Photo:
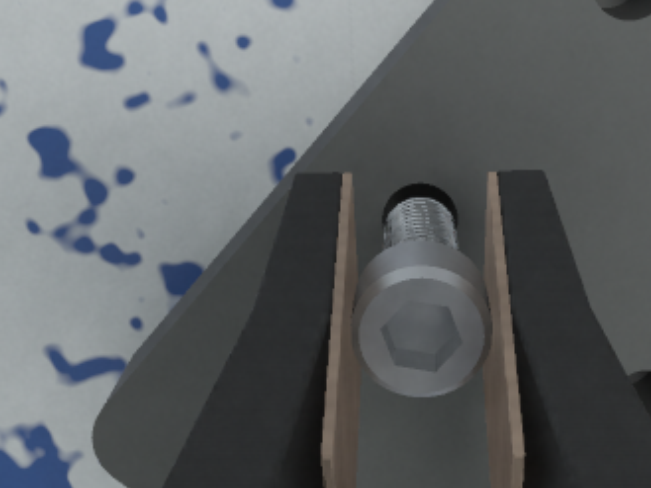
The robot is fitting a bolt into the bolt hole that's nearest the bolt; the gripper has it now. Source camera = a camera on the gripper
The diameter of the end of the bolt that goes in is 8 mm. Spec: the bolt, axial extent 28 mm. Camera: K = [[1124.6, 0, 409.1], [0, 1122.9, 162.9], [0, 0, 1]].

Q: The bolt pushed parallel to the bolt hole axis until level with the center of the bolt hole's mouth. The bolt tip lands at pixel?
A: (420, 224)
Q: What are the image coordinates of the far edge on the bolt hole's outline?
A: (422, 255)
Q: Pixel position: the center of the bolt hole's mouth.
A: (420, 219)
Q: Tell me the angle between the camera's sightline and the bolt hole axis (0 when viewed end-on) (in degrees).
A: 16 deg
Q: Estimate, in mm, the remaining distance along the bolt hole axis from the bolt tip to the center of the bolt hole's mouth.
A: 1.9 mm
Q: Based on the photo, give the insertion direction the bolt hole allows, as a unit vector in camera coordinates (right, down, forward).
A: [-0.01, -0.23, 0.97]
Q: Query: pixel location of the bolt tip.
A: (420, 229)
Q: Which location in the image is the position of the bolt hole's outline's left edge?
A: (382, 222)
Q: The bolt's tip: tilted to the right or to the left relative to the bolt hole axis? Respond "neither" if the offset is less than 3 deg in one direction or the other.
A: neither
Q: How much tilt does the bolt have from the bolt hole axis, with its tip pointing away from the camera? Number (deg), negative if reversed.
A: -2
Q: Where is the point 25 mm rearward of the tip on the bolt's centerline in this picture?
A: (421, 322)
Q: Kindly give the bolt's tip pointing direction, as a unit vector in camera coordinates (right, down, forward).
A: [0.01, -0.27, 0.96]
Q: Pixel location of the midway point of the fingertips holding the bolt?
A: (420, 266)
